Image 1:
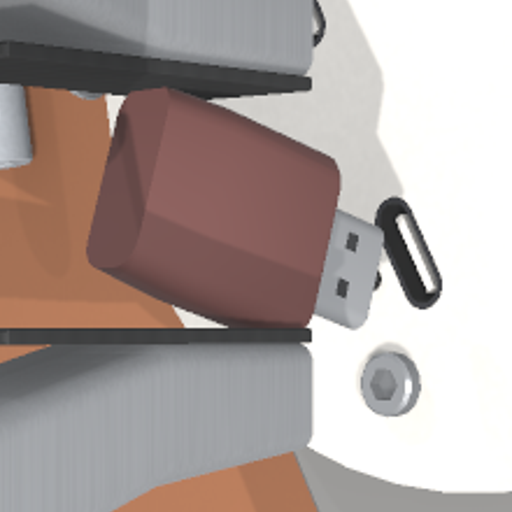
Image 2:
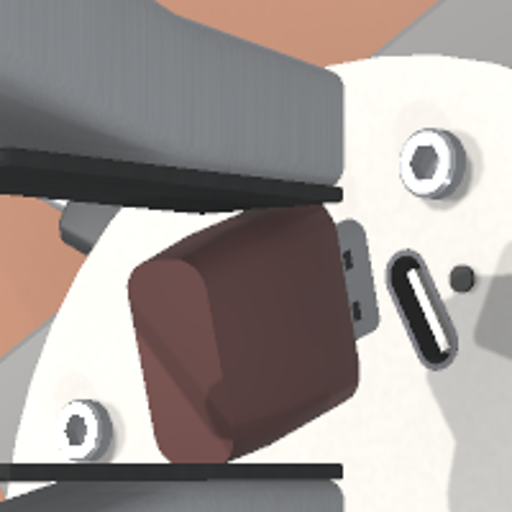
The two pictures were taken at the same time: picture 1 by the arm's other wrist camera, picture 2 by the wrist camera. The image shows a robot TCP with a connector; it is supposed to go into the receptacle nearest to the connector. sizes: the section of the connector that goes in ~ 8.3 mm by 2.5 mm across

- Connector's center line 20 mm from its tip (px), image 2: (212, 348)
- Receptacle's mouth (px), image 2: (421, 309)

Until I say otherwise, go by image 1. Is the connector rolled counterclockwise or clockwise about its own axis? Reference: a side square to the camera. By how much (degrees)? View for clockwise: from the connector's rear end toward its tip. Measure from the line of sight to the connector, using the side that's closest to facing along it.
Counterclockwise, 18°

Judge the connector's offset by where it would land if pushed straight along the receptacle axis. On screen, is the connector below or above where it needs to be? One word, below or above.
below

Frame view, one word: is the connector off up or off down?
down
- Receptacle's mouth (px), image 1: (408, 252)
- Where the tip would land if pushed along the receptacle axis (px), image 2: (412, 280)
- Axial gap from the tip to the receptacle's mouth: 6.2 mm

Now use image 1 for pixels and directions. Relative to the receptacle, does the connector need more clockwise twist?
No.

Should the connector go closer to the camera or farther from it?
Farther

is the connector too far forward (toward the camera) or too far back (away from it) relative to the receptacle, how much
too far forward, 0.9 mm
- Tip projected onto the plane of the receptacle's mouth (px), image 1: (417, 279)
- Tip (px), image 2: (359, 275)
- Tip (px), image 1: (366, 279)
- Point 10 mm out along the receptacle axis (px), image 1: (326, 251)
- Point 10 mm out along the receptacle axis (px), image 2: (335, 302)

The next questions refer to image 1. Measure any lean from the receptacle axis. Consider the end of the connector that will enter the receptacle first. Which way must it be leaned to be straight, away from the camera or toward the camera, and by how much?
Away from the camera, 9°

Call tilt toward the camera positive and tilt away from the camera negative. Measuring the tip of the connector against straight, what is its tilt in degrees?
+9°
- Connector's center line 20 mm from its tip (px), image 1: (170, 194)

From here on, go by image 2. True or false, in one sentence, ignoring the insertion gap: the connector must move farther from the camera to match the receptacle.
False, it must not move farther from the camera.

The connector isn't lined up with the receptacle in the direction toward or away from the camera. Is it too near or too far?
Too far

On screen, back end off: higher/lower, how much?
Lower, 16°

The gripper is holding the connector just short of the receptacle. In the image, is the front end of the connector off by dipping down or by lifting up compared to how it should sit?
up
